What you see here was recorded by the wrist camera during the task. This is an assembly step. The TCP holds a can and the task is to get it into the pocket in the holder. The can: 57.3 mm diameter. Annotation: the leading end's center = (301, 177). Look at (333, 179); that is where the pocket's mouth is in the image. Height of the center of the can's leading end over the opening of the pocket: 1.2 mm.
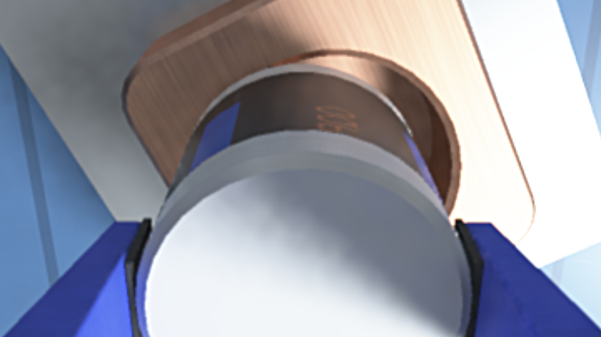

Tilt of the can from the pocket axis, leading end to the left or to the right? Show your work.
Leading end at (301, 177)
50 mm back along its center line: (303, 278)
If it were straight, that would be at (312, 274)
The difference has a component of 10.4 px to the left
At about 5.42 px/mm, that's 10.4 / 5.42 = 1.9 mm
Its back end leans asin(1.9 / 50) = 2° that way, so its leading end points to the right
=> Right
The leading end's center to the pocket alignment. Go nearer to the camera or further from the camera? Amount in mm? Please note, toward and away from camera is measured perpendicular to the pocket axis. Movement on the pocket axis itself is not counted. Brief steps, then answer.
Leading end at (301, 177), pocket at (333, 179)
Gap along the axis ≈ 1.2 mm
Pushed straight in, it lands at (300, 176)
Its miss has a component of 9.3 px nearer to the camera
Scale that way ≈ 3.76 px/mm
Offset = 9.3 / 3.76 = 2.5 mm
=> 2.5 mm further
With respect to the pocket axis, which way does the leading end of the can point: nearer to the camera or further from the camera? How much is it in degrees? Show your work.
If it were straight, the can would be seen about 21° from end-on
It's seen about 22° from end-on
Its back end leans 22 - 21 = 1° further from the camera, so its leading end points nearer to the camera
=> 1° nearer
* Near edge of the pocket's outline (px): (313, 59)
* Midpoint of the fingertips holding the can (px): (302, 254)
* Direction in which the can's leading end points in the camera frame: [0.00, -0.44, 0.90]
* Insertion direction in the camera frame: [-0.04, -0.42, 0.91]
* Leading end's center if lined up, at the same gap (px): (333, 181)
